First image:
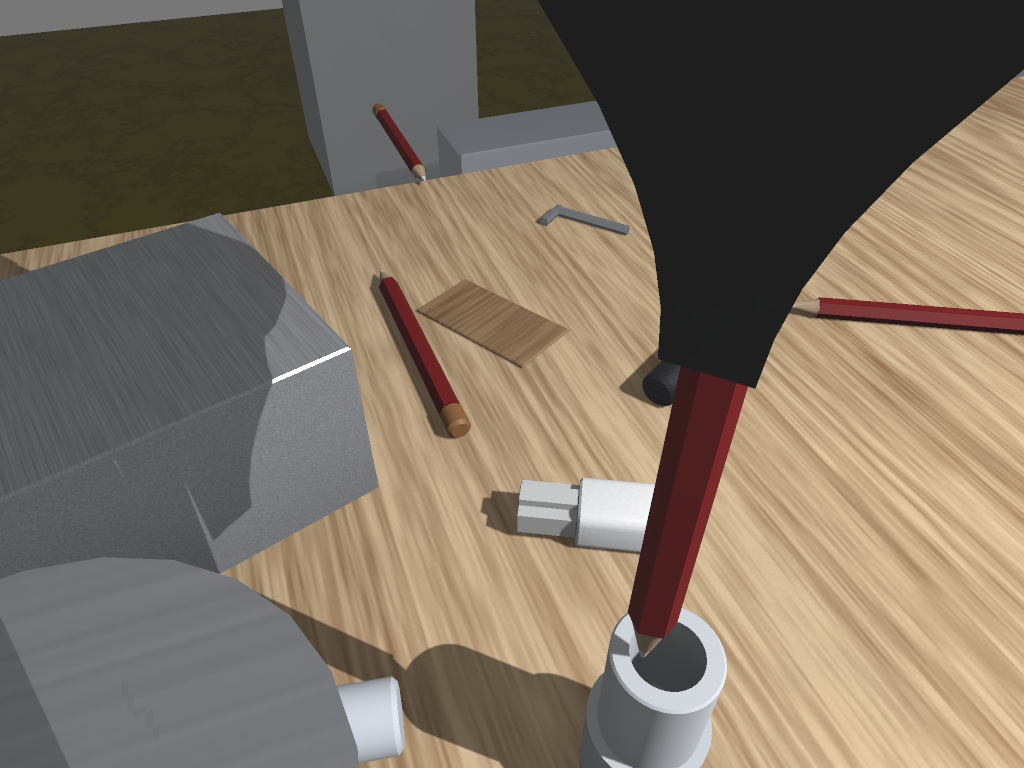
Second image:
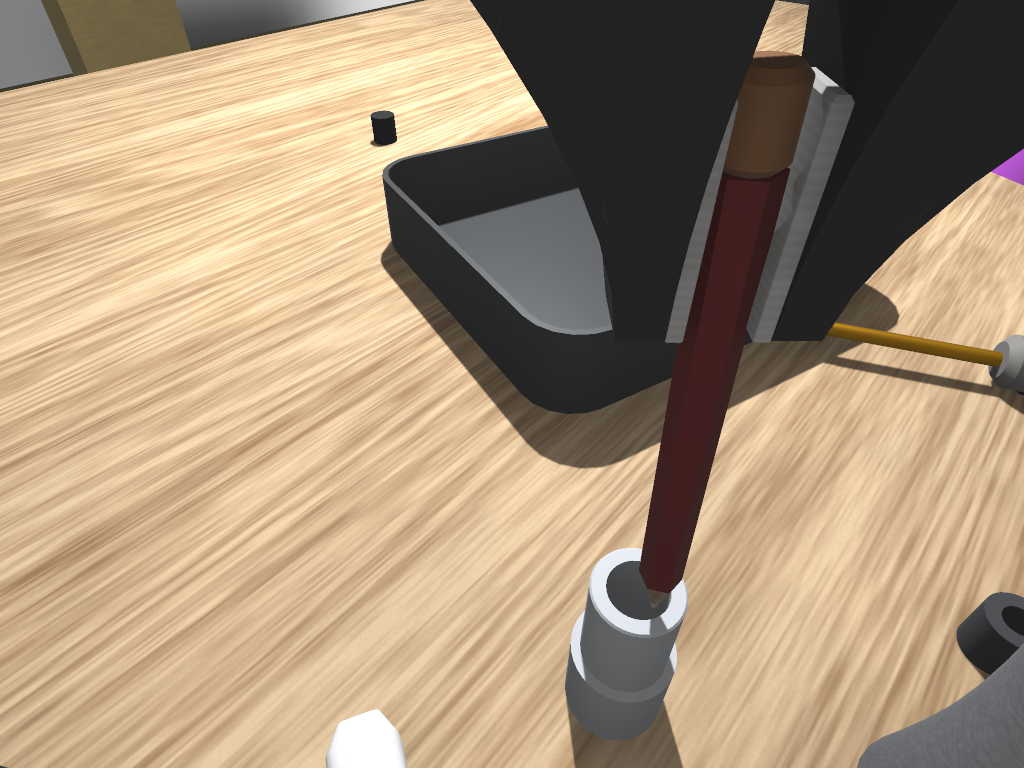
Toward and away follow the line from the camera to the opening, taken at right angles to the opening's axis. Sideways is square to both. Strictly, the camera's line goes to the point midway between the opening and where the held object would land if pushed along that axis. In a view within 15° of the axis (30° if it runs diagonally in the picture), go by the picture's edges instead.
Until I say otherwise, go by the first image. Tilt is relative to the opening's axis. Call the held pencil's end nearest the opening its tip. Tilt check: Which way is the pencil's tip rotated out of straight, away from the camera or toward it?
The tip is rotated 3° toward the camera.
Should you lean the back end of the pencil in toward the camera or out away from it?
toward
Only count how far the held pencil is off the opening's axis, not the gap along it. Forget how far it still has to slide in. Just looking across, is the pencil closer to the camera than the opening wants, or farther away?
closer
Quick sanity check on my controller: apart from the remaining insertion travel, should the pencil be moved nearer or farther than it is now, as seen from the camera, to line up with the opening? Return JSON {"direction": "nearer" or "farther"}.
{"direction": "farther"}
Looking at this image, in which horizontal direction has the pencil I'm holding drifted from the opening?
To the left.
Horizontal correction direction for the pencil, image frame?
right
